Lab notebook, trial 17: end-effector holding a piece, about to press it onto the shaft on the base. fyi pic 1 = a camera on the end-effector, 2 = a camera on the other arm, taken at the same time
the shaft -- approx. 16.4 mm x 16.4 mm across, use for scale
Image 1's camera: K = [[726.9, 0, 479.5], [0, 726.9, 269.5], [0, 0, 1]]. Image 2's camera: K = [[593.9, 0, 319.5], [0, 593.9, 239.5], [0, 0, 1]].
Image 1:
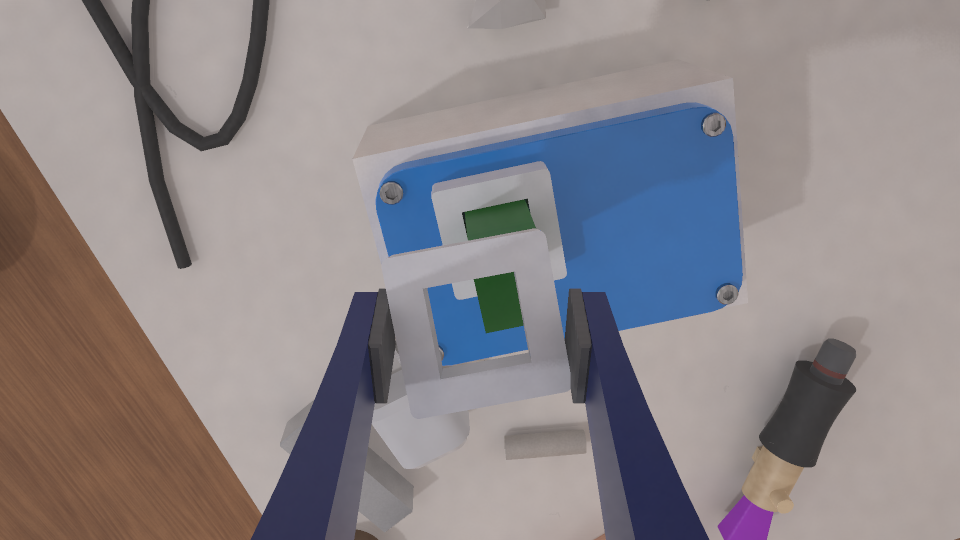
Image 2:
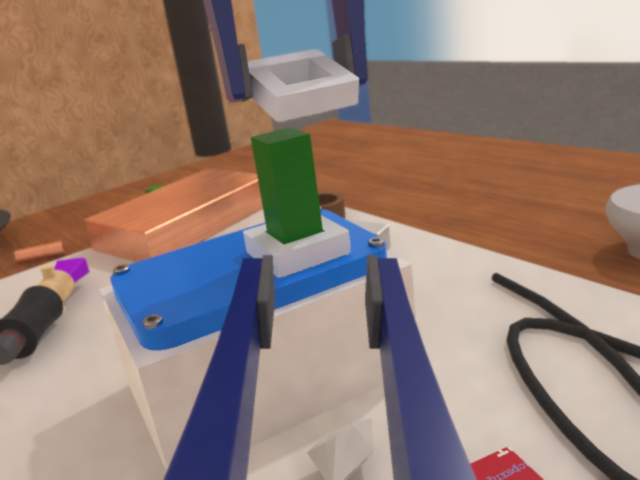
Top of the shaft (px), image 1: (515, 293)
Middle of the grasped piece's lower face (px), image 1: (477, 318)
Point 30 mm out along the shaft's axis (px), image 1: (531, 359)
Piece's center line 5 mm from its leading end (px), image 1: (477, 322)
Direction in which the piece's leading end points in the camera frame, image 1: [0.00, -0.10, 1.00]
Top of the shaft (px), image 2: (279, 135)
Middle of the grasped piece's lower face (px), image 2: (298, 95)
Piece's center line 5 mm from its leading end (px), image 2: (298, 82)
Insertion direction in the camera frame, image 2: [0.12, 0.91, 0.39]
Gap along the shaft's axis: 12.8 mm
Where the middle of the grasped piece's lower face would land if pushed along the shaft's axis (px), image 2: (303, 130)
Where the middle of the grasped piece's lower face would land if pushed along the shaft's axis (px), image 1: (474, 292)

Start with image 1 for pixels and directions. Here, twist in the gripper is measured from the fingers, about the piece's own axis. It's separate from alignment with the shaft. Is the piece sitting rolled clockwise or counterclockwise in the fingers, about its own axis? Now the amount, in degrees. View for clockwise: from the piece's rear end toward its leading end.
Counterclockwise, 11°

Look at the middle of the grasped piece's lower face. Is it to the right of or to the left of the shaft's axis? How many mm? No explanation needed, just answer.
Left, 8.7 mm

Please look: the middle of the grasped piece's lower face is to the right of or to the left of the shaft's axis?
Left

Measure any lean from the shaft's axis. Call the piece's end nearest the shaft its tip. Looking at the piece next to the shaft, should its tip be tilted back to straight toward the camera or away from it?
Its tip should be tilted back toward the camera.

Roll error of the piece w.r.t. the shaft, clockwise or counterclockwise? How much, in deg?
Clockwise, 1°

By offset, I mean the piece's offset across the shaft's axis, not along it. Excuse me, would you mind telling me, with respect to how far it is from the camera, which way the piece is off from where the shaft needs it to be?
Too near the camera

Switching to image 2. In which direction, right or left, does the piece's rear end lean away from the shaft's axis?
Right

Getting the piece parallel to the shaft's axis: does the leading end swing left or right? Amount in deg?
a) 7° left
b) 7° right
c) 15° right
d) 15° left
b

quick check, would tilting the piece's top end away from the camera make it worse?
no

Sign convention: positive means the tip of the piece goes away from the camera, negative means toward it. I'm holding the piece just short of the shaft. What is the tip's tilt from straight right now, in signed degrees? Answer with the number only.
15
